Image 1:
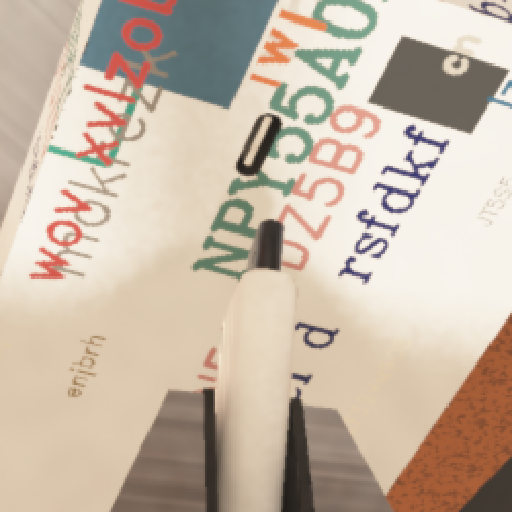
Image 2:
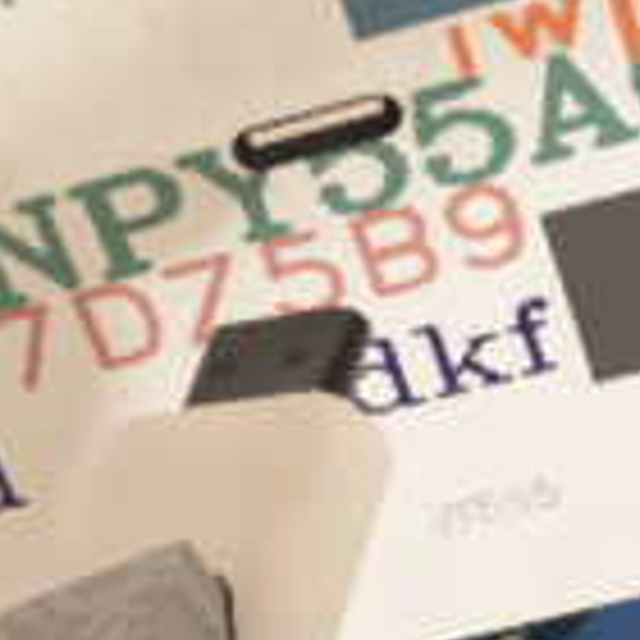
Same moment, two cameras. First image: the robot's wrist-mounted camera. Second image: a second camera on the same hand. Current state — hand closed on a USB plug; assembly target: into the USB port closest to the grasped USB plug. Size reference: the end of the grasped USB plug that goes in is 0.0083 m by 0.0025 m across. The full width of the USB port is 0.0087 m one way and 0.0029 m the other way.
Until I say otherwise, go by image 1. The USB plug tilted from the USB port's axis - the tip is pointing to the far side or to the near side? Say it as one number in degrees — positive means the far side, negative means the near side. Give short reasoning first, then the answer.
Tip at x=266, y=239
20 mm back along its center line: x=247, y=431
If it were straight, that would be at x=278, y=390
The difference has a component of 48.9 px to the far side
At about 7.88 px/mm, that's 48.9 / 7.88 = 6.2 mm
Its rear end leans asin(6.2 / 20) = 18° that way, so its tip points to the near side
Final answer: -18

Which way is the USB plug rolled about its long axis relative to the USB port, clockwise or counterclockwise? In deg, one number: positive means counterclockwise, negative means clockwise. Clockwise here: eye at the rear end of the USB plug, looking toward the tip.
10

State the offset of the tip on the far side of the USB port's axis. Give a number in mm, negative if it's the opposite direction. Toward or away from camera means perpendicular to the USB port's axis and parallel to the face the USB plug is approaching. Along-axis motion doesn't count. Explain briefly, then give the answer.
Image 1: tip at x=266, y=239, USB port at x=258, y=145
Image 2: tip at x=292, y=330, USB port at x=317, y=132
Let g be the gap along the axis, d the offset away from image 1's camera, and s the offset to the right in image 1
s ≈ 0.0 mm
In image 1 it looks 9.4 mm out along the axis: 0.59 g + 0.81 d = 9.4
In image 2 it looks -2.3 mm across the axis (right is positive): -0.81 d + 0.59 s = -2.3
Solving: g = 12.0 mm, d = 2.8 mm
Final answer: 2.8

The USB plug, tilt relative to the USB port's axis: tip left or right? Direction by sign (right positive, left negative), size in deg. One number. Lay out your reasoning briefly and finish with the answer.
Tip at x=266, y=239
20 mm back along its center line: x=247, y=431
If it were straight, that would be at x=278, y=390
The difference has a component of 35.3 px left
At about 11.42 px/mm, that's 35.3 / 11.42 = 3.1 mm
Its rear end leans asin(3.1 / 20) = 9° that way, so its tip points right
Final answer: 9
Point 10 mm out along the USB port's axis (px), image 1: x=263, y=204
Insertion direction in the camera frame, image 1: [0.00, -0.56, 0.83]
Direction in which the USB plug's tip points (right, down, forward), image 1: [0.12, -0.79, 0.60]
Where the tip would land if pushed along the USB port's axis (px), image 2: x=274, y=165
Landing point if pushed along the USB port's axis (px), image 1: x=260, y=166
